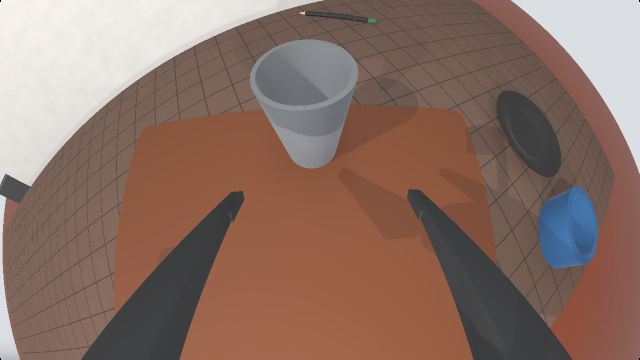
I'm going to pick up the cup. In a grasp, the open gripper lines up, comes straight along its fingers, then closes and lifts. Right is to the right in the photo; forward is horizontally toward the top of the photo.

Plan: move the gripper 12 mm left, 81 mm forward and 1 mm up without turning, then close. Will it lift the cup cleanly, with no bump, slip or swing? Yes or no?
Yes

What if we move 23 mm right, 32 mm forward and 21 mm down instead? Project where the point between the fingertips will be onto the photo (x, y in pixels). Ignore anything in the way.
(359, 158)

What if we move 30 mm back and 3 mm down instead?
(326, 250)

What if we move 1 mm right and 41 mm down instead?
(327, 211)

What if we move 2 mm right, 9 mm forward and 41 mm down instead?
(328, 199)
